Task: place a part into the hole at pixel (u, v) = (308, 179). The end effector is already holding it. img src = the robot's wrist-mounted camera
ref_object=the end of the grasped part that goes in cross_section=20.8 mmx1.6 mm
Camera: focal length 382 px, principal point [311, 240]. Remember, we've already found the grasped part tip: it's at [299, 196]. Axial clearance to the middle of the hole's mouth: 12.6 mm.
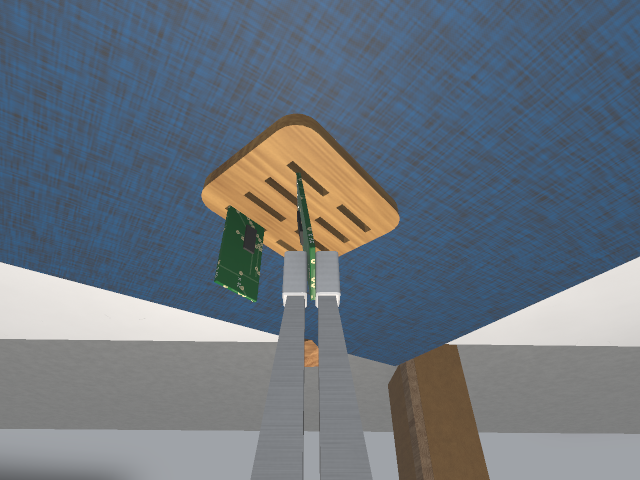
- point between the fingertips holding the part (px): [311, 258]
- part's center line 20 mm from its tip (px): [304, 227]
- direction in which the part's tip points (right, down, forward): [-0.12, -0.61, 0.79]
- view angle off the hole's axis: 42.4°
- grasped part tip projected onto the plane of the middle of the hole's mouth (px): [299, 174]
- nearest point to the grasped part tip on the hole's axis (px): [308, 201]
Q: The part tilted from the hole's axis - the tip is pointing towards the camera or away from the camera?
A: away
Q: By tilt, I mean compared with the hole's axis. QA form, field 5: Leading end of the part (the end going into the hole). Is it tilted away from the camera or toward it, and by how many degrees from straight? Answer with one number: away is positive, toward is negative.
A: 14.1°
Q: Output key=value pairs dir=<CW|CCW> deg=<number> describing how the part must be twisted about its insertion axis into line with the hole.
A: dir=CCW deg=40.8
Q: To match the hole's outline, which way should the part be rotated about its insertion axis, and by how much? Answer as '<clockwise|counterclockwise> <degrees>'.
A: counterclockwise 40.8
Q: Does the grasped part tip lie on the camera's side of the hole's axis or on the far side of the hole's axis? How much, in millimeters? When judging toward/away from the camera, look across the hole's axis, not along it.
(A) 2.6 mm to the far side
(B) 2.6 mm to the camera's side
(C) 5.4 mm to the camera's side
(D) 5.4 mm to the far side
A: B
